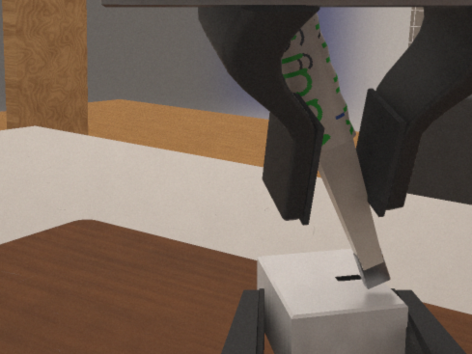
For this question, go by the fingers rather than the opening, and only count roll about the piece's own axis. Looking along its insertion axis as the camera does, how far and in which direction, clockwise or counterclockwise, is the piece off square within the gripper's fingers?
It's 7.1° clockwise off square in the fingers.
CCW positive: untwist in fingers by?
+7.1°
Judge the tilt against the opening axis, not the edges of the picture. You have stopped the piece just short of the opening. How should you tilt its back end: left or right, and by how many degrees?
Right, 18.4°
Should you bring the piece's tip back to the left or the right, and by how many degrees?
The left, 18.4°
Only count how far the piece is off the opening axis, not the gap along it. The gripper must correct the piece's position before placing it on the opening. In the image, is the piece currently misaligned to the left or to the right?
To the right
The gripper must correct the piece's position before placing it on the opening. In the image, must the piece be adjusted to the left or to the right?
To the left
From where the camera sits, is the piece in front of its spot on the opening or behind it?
in front
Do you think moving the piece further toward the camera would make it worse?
Yes
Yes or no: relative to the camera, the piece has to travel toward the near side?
No
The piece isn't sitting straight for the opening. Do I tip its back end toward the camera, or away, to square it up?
Away
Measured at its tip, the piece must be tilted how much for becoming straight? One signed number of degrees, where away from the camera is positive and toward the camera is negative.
-8.3°
